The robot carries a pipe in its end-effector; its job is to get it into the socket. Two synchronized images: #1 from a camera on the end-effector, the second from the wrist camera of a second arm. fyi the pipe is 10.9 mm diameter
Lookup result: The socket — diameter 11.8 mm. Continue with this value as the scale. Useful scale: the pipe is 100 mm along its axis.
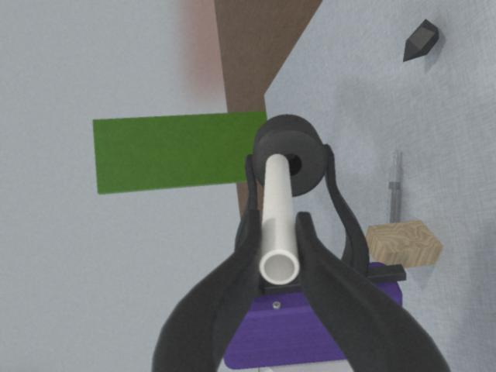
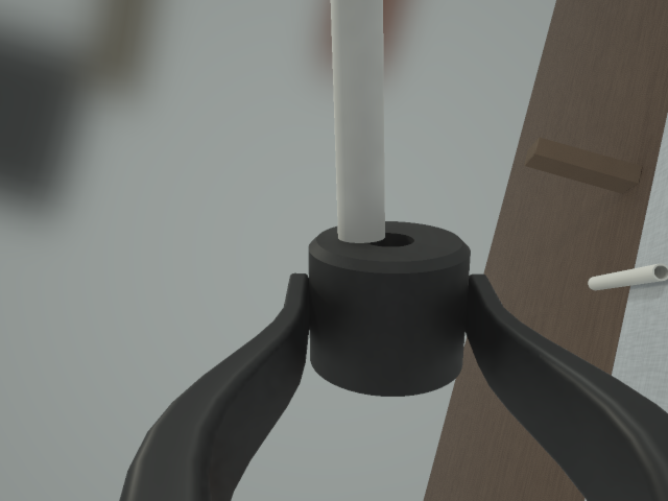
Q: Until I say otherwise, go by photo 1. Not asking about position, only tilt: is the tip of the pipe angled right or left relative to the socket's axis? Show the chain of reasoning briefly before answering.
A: Tip at [277, 164]
50 mm back along its center line: [278, 202]
If it were straight, that would be at [282, 204]
The difference has a component of 3.8 px left
At about 2.61 px/mm, that's 3.8 / 2.61 = 1.5 mm
Its tail end leans asin(1.5 / 50) = 2° that way, so its tip points right
So: right
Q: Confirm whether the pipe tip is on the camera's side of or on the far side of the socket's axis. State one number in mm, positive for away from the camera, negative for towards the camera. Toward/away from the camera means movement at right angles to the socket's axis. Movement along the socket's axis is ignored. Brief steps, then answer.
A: Photo 1: tip at [277, 164], socket at [290, 164]
Photo 2: tip at [361, 236], socket at [388, 239]
Let g be the gap along the axis, d the offset away from photo 1's camera, and s the offset to the right in photo 1
s ≈ -6.2 mm
In photo 1 it looks -1.4 mm out along the axis: 0.31 g + 0.95 d + 0.04 s = -1.4
In photo 2 it looks 0.5 mm out along the axis: 0.96 g - 0.27 d + 0.04 s = 0.5
Solving: g = 0.4 mm, d = -1.3 mm
So: -1.3
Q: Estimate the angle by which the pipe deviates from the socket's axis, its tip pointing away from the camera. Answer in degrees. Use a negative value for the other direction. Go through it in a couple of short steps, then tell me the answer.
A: If it were straight, the pipe would be seen about 18° from end-on
It's seen about 17° from end-on
Its tail end leans 18 - 17 = 1° towards the camera, so its tip points away from the camera
So: 1
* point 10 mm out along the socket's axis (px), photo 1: [291, 171]
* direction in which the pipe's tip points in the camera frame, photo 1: [0.07, -0.34, 0.94]
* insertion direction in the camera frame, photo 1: [0.03, -0.36, 0.93]
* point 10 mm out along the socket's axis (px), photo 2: [389, 197]
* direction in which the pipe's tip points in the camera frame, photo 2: [0.04, 0.96, 0.28]
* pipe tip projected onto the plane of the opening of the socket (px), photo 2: [361, 238]
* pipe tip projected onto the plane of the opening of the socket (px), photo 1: [277, 164]
